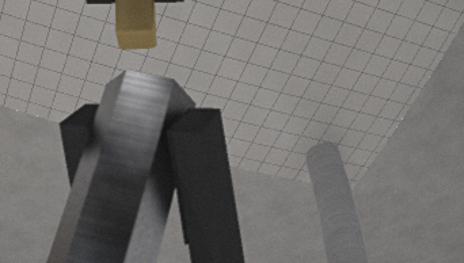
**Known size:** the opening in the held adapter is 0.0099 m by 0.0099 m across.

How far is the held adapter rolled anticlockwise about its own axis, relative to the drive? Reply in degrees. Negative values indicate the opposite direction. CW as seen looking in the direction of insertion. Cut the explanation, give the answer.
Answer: -2

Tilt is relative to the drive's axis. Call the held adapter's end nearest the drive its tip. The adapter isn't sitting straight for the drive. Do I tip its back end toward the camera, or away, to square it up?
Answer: Away

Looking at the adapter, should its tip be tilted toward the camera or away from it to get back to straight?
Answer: toward

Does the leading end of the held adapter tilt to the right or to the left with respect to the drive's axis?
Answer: Right

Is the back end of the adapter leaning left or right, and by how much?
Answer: Left, 16°

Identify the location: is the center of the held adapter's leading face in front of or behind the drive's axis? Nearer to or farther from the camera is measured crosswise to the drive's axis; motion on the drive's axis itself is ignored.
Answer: In front

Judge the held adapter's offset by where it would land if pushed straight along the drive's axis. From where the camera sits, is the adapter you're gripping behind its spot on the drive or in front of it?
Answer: In front

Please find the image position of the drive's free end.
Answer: (136, 42)

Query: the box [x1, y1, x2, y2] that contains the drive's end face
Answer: [118, 34, 153, 50]

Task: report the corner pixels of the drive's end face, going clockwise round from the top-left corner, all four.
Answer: (118, 35), (152, 34), (153, 48), (122, 50)

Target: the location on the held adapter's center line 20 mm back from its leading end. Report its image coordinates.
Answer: (128, 171)

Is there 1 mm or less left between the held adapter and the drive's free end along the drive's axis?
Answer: No

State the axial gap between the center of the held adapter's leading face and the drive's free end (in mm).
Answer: 14.3

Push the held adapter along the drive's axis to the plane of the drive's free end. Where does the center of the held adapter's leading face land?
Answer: (149, 38)

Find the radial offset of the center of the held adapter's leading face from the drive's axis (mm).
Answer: 3.7
